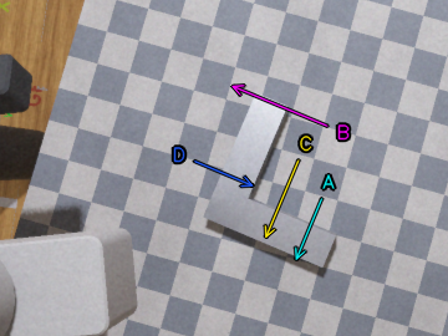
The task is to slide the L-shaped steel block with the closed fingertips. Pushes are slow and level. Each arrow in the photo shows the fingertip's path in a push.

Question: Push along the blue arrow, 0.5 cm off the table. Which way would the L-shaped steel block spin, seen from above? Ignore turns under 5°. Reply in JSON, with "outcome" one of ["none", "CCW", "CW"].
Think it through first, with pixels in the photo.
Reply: The push goes from (194, 161) to (251, 185).
In the photo, it goes mostly right.
The center of mass is at (263, 190).
The push's line passes through the center of mass.
Pushing right, through the center of mass, slides it with almost no turn.
Answer: {"outcome": "none"}
